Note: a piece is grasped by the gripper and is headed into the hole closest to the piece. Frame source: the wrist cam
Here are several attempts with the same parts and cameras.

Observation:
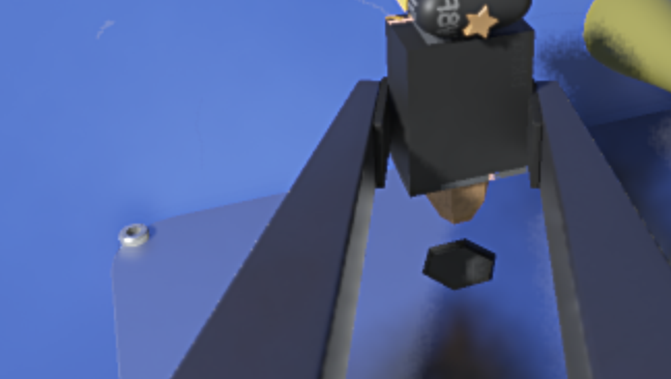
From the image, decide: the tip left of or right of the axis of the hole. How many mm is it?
Left, 0.6 mm

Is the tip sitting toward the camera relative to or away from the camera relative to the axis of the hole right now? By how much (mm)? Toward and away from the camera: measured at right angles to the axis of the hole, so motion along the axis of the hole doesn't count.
Away, 1.6 mm

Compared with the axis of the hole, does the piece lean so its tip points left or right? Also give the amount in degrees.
0°
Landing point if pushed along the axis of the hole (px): (457, 258)

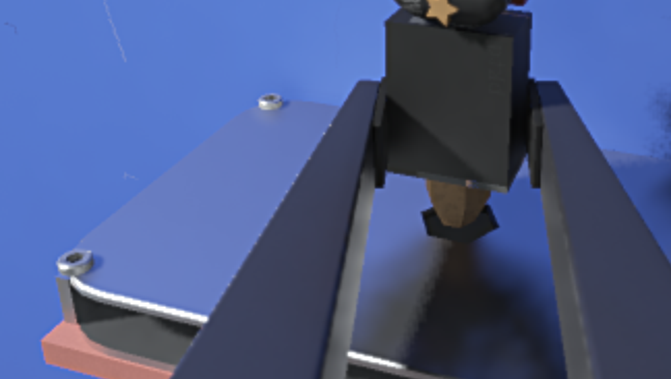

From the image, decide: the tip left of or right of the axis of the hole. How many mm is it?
Left, 0.6 mm

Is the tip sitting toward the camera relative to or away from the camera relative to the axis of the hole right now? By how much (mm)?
Away, 0.1 mm

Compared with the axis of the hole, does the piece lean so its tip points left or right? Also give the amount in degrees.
0°
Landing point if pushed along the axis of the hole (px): (457, 219)

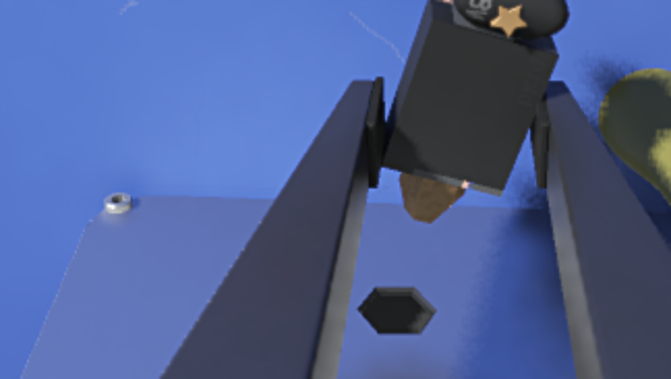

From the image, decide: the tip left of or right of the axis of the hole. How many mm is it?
Right, 2.3 mm

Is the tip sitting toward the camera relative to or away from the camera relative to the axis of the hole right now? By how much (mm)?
Away, 3.7 mm

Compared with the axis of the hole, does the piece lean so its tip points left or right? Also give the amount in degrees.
Left, 11°
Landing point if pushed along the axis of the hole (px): (409, 299)

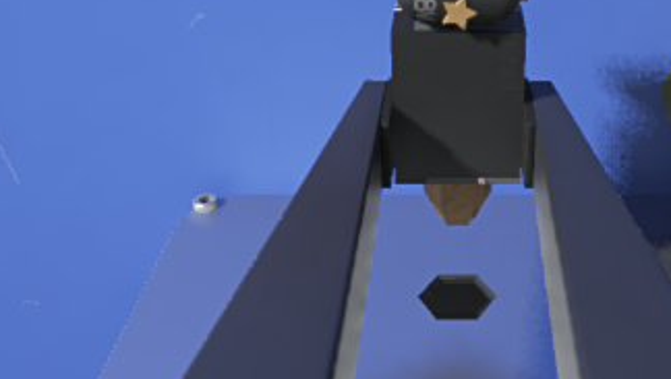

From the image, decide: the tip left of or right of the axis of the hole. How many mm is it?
0.0 mm

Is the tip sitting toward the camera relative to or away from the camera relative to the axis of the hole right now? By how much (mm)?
0.0 mm

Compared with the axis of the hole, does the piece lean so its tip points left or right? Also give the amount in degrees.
0°
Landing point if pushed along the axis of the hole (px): (457, 296)

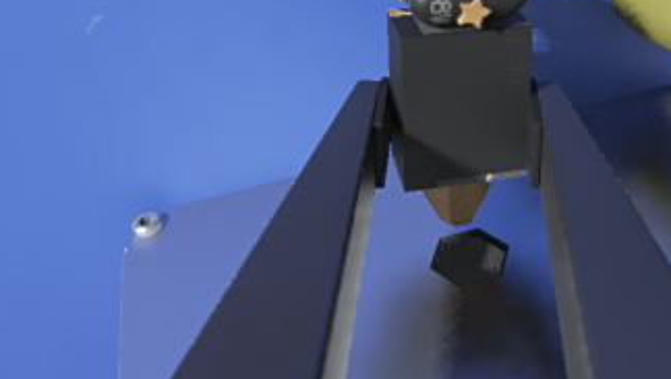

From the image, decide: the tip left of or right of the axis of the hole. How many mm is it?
Left, 1.8 mm

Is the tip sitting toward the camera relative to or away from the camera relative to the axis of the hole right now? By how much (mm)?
Away, 6.7 mm

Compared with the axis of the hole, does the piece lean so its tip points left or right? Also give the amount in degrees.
Left, 5°
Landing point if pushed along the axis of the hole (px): (459, 235)

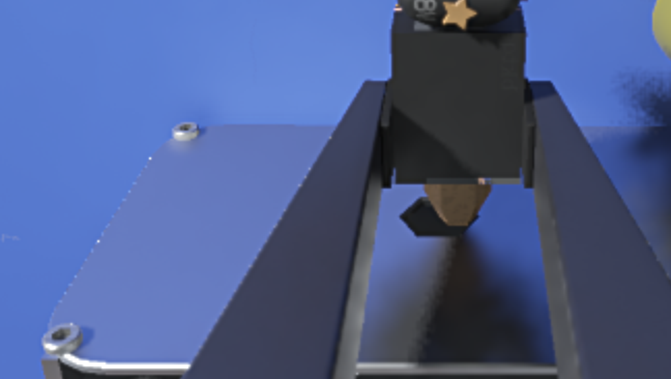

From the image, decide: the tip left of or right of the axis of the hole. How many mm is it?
Right, 3.9 mm

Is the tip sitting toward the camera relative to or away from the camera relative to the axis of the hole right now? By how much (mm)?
Toward, 3.6 mm

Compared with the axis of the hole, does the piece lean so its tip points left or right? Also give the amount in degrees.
0°
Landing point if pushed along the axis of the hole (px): (457, 225)

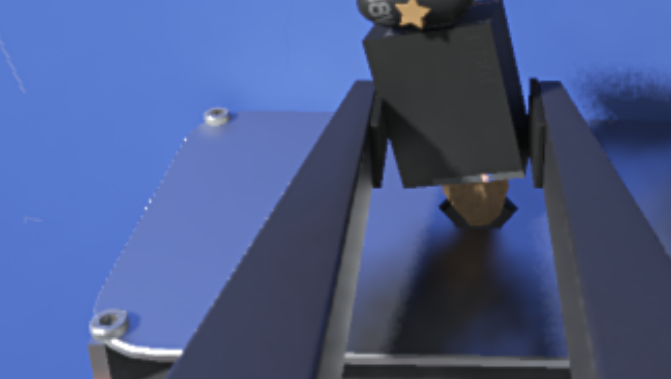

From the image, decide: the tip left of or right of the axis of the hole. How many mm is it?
Right, 1.0 mm

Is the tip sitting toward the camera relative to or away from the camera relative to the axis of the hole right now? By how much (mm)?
Toward, 4.7 mm

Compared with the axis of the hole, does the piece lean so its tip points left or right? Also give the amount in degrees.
Right, 15°
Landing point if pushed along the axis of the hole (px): (482, 220)

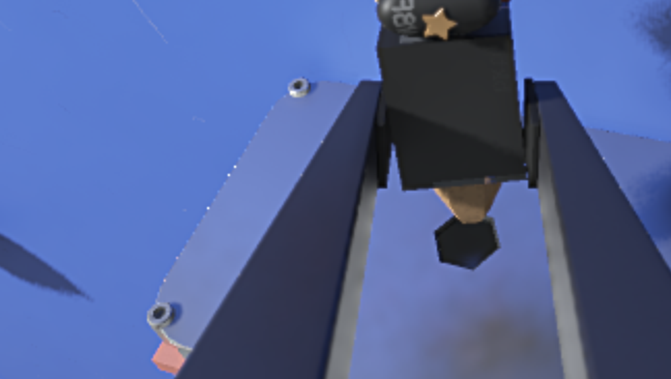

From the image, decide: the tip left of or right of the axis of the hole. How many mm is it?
Right, 2.5 mm

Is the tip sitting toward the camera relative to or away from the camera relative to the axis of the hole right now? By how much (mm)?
Toward, 11.3 mm

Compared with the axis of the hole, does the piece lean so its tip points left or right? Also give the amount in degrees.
Left, 4°
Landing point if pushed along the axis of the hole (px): (486, 276)
